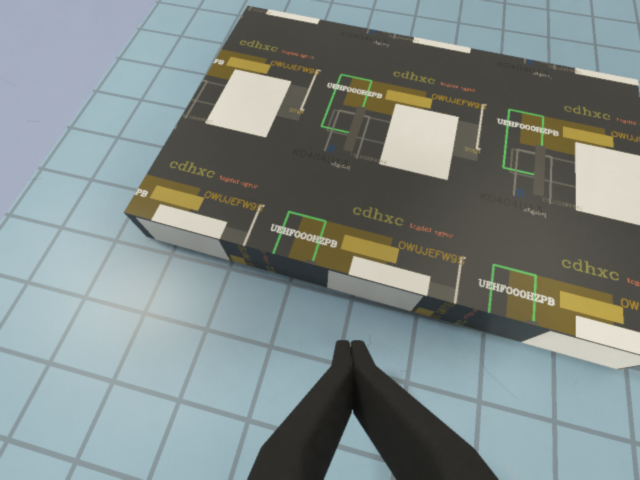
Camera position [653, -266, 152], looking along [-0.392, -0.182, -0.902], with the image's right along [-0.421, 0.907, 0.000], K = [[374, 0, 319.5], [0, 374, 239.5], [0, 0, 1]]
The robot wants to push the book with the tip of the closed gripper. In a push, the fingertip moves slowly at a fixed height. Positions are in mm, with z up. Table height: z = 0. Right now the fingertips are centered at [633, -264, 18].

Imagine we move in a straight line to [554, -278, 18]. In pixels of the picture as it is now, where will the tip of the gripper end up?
[390, 176]

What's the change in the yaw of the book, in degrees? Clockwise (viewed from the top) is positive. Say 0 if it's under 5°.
0

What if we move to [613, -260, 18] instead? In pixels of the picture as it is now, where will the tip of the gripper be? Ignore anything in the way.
[381, 317]
